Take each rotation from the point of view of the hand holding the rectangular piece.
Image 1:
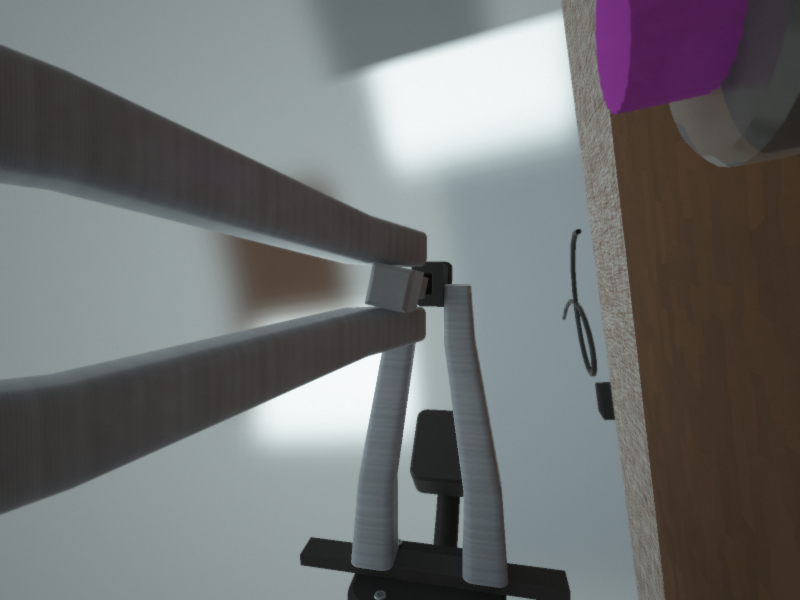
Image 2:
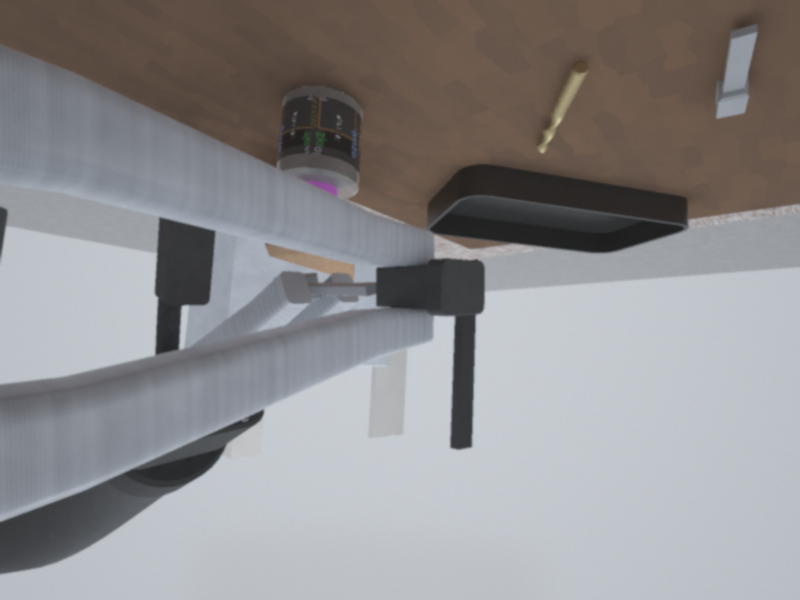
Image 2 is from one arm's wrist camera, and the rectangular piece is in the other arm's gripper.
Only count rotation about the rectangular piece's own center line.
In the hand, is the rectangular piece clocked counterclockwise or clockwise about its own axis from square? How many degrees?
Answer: clockwise, 11.3°
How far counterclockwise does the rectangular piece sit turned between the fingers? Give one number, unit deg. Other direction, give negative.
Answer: -11.3
